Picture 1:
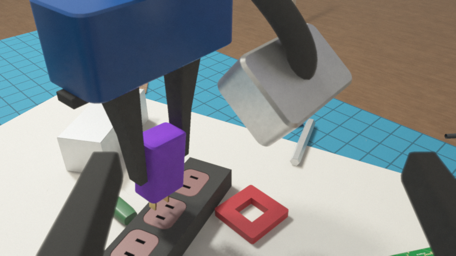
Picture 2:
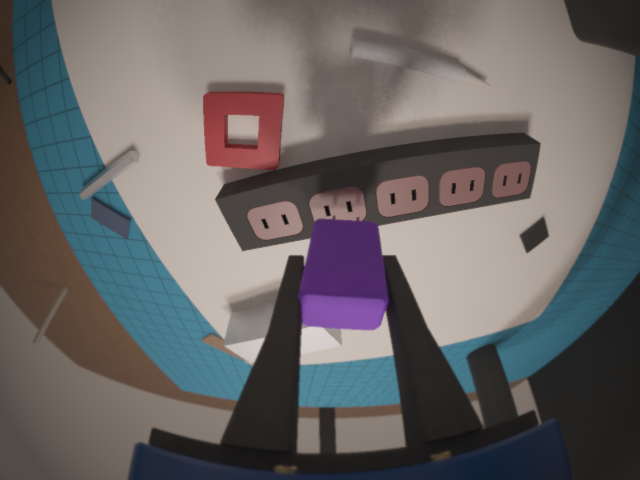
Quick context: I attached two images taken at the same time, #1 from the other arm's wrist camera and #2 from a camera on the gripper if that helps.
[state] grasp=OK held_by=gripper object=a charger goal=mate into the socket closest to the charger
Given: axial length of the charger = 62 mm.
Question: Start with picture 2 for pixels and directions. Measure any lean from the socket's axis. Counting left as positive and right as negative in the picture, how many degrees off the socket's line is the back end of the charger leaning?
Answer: 5°
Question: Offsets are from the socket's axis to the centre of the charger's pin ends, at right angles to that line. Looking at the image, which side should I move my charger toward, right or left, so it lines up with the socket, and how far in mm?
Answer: Left, 3.2 mm
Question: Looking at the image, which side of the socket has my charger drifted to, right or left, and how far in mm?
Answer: Right, 3.2 mm
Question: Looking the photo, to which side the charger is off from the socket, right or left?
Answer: Right
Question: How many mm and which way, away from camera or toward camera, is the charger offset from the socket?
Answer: 1.9 mm away from the camera.
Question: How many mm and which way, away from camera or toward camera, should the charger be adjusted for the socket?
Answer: 1.9 mm toward the camera.
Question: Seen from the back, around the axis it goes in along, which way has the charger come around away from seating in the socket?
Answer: Clockwise
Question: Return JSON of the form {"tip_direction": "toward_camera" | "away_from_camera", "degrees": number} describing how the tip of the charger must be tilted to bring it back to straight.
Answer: {"tip_direction": "toward_camera", "degrees": 4}
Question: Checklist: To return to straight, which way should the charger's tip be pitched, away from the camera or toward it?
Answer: The tip should be pitched 4° toward the camera.
